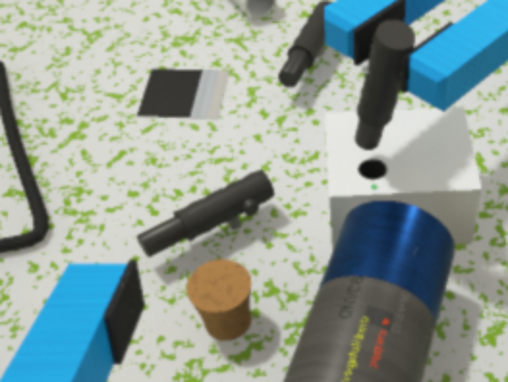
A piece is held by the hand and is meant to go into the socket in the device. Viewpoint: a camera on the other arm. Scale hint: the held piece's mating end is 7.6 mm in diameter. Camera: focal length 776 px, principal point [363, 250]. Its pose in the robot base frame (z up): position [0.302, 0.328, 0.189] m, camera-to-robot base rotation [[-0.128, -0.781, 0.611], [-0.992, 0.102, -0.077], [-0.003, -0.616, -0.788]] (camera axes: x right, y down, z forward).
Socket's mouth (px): [372, 169]
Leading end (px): [367, 140]
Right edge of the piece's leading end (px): [380, 141]
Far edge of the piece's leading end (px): [367, 129]
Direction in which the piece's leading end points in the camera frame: [-0.16, 0.47, 0.87]
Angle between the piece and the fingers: 91°
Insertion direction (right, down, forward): [0.00, 0.62, 0.79]
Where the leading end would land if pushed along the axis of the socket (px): [367, 157]

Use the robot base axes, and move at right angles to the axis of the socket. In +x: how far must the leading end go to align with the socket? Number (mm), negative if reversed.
-5.1

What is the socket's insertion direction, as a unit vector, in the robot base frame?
[0.00, 0.00, -1.00]

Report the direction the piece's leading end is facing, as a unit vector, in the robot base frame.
[0.18, 0.14, -0.97]

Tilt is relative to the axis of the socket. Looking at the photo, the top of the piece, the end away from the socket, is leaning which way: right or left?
right

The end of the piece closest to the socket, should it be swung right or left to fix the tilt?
It should be swung right.

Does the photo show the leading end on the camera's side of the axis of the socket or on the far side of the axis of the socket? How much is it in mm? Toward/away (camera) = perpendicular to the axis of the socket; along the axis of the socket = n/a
Far side, 4.9 mm

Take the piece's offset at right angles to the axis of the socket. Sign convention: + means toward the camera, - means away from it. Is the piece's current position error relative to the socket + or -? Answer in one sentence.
The error is -.

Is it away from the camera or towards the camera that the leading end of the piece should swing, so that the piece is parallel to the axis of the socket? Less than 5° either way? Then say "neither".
Towards

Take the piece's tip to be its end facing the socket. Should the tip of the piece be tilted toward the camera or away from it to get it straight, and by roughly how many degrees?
Toward the camera, 9°
